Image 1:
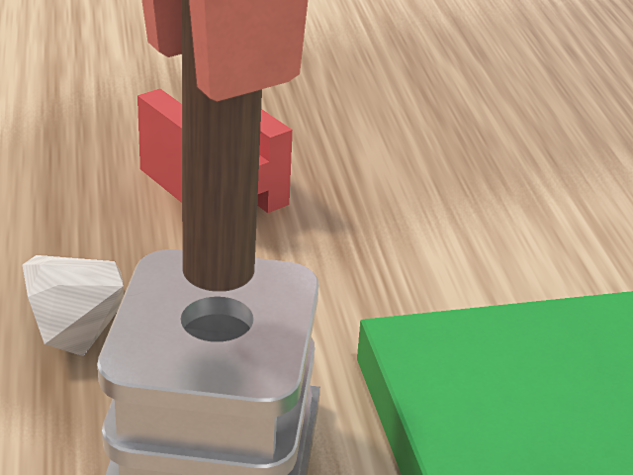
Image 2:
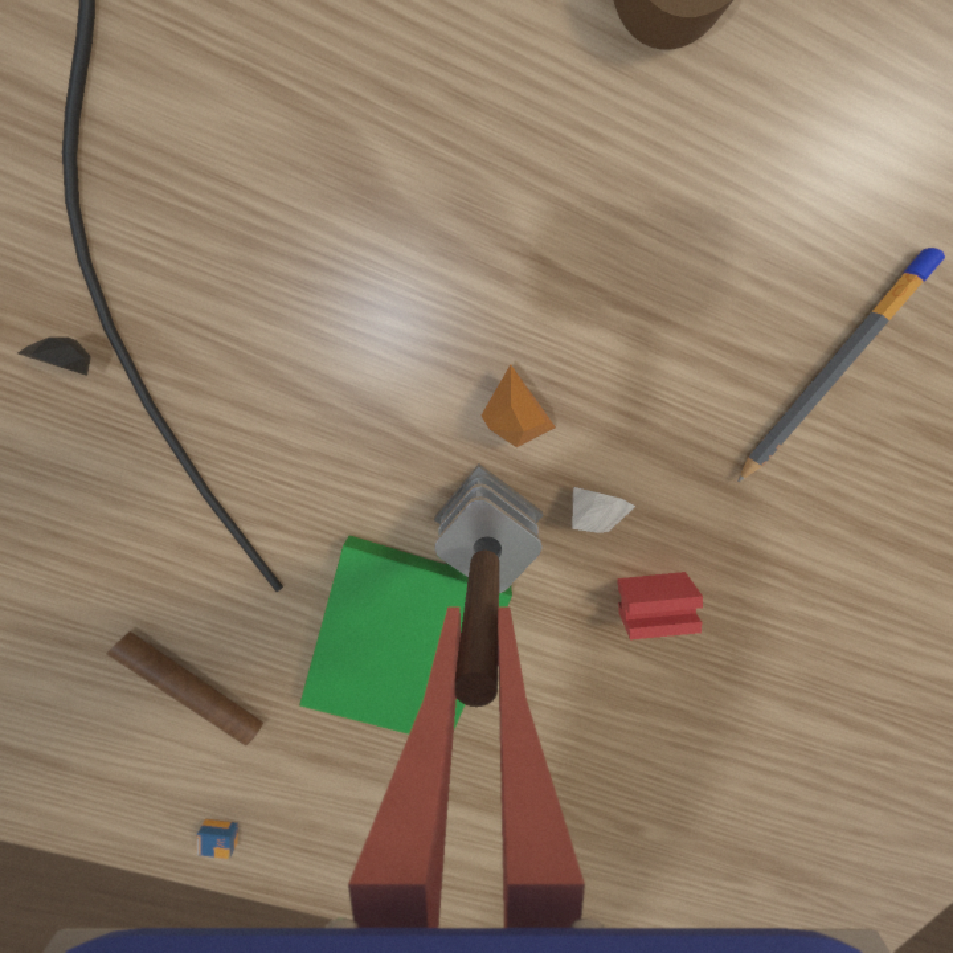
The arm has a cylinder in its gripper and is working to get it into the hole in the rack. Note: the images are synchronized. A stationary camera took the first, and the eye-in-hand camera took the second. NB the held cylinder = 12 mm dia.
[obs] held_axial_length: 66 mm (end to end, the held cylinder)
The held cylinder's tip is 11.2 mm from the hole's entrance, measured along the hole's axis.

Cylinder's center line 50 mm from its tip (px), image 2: [478, 649]
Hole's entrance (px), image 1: [217, 318]
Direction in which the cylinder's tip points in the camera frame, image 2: [0.03, -0.34, 0.94]
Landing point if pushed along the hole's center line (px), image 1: [218, 321]
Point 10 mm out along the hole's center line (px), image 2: [487, 562]
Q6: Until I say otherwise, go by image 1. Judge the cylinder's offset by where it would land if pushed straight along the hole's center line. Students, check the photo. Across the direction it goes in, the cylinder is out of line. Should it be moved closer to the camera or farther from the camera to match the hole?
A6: Farther
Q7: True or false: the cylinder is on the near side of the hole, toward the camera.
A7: True
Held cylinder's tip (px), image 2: [485, 563]
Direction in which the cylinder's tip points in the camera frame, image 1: [-0.06, 0.81, 0.59]
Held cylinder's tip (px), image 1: [218, 268]
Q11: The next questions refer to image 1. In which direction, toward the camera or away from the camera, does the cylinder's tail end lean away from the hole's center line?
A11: Toward
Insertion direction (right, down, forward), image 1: [-0.05, 0.82, 0.57]
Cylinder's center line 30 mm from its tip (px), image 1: [221, 112]
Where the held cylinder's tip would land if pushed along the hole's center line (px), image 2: [485, 549]
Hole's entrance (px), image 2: [487, 549]
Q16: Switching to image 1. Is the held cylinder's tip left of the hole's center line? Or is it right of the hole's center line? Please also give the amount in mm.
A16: 0 mm
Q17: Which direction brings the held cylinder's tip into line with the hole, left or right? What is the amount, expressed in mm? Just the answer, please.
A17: 0 mm
